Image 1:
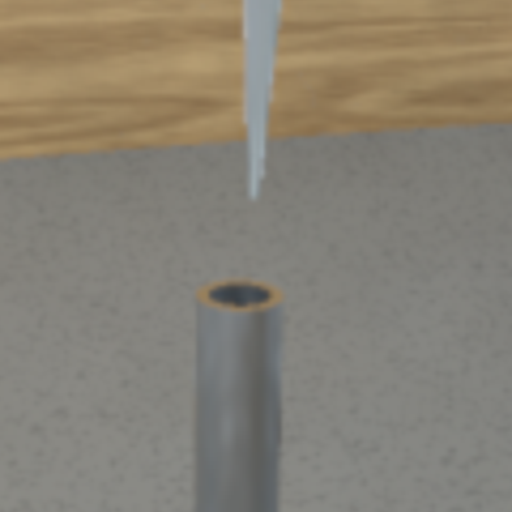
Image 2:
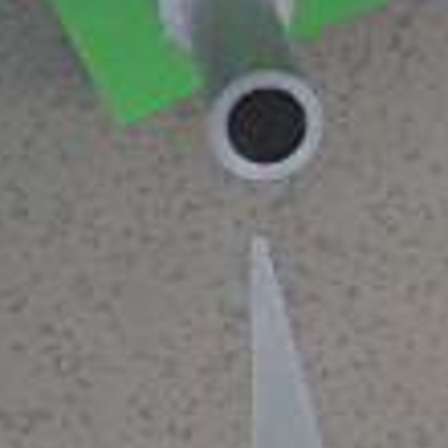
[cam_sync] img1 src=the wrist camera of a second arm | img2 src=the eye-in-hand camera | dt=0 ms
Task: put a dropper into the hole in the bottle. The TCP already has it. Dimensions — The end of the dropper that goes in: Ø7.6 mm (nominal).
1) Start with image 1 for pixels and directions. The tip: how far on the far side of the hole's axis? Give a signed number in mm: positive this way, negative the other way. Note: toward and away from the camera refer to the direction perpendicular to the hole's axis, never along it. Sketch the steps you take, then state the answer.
Image 1: tip at (253, 197), hole at (240, 295)
Image 2: tip at (258, 242), hole at (266, 126)
Let g be the gap along the axis, d the offset away from image 1's camera, and s the offset to the right in image 1
s ≈ 1.6 mm
In image 1 it looks 13.8 mm out along the axis: 0.94 g + 0.35 d = 13.8
In image 2 it looks 10.6 mm out along the axis: 0.37 g + 0.86 d - 0.34 s = 10.6
Solving: g = 11.7 mm, d = 7.9 mm
Answer: +7.9

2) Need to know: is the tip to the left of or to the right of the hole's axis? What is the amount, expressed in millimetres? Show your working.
Tip at (253, 197), hole at (240, 295)
Gap along the axis ≈ 11.7 mm
Pushed straight in, it lands at (252, 275)
Its miss has a component of 11.6 px to the right
Scale that way ≈ 7.1 px/mm
Offset = 11.6 / 7.1 = 1.6 mm
Answer: 1.6 mm right

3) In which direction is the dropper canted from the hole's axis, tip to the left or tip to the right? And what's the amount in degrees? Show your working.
Tip at (253, 197)
20 mm back along its center line: (259, 56)
If it were straight, that would be at (256, 59)
The difference has a component of 3.2 px to the right
At about 7.23 px/mm, that's 3.2 / 7.23 = 0.4 mm
Its tail end leans asin(0.4 / 20) = 1° that way, so its tip points to the left
Answer: 1 degree left

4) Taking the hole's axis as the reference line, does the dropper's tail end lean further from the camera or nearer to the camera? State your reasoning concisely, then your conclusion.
If it were straight, the dropper would be seen about 72° from end-on
It's seen about 80° from end-on
Its tail end leans 80 - 72 = 8° further from the camera, so its tip points nearer to the camera
Answer: Further
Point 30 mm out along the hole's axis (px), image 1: (244, 86)
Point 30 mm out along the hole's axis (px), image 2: (307, 250)
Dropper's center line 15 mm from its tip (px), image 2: (271, 335)
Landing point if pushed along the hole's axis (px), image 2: (246, 194)

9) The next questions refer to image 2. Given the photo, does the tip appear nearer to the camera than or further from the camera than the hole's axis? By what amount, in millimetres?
6.9 mm further

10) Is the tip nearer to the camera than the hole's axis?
No
